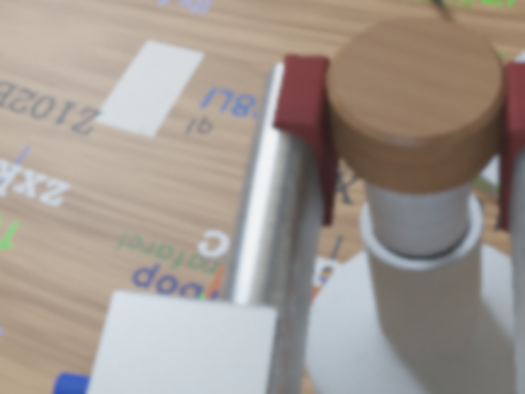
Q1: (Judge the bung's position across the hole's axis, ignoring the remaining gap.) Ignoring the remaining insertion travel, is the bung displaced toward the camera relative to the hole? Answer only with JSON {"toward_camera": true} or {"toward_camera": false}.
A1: {"toward_camera": true}
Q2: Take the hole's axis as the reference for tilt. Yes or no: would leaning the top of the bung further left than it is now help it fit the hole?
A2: yes
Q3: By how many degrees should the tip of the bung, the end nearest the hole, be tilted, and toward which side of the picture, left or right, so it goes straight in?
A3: 2° to the right
